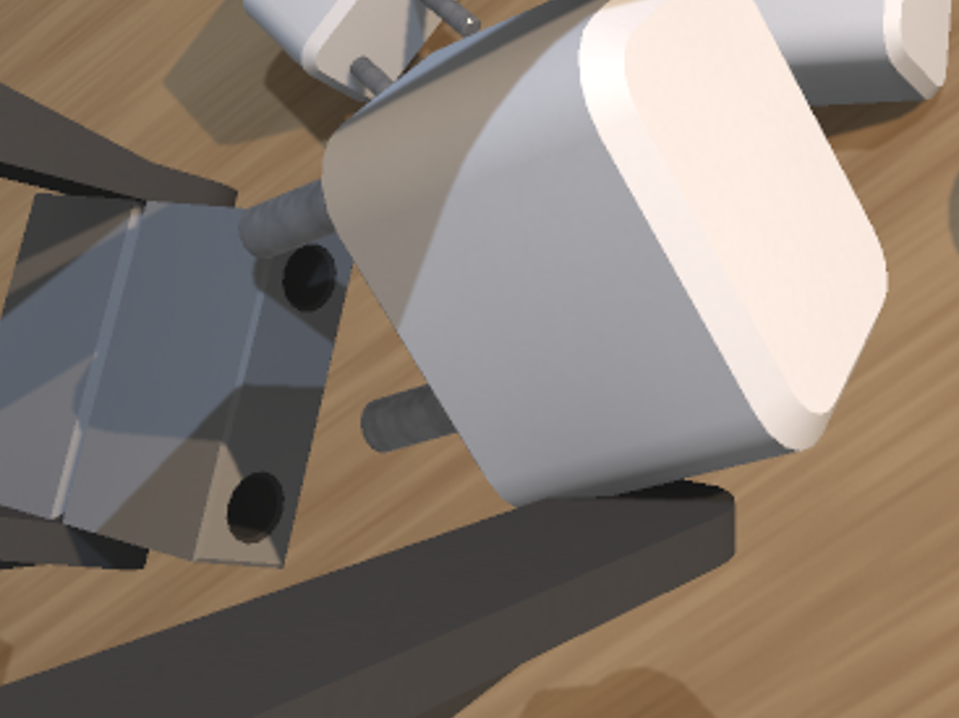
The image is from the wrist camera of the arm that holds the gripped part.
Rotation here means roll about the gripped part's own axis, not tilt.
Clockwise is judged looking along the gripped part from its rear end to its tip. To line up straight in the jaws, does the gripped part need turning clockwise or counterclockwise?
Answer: clockwise
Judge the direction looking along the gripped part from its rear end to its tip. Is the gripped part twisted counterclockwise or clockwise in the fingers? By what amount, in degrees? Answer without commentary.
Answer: counterclockwise, 23°
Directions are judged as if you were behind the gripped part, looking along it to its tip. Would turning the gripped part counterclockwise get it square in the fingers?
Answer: no
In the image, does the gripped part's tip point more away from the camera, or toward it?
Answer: away
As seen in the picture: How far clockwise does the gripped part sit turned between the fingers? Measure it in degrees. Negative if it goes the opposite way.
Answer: -23
